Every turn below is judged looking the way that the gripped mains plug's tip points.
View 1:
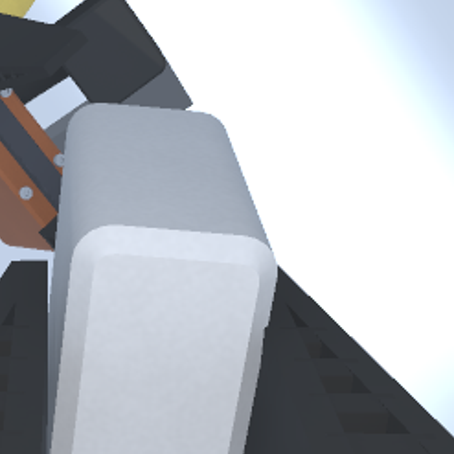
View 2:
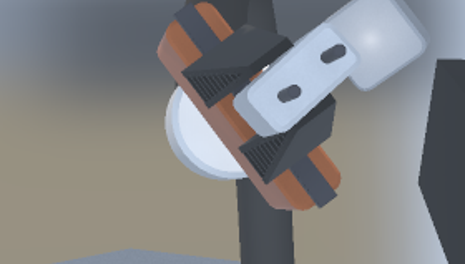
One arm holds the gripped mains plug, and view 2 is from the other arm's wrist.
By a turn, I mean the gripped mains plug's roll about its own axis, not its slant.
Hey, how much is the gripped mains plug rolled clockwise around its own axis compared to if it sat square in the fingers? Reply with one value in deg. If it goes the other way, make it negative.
5
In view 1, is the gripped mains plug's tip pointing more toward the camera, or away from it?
away
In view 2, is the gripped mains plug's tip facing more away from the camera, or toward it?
toward
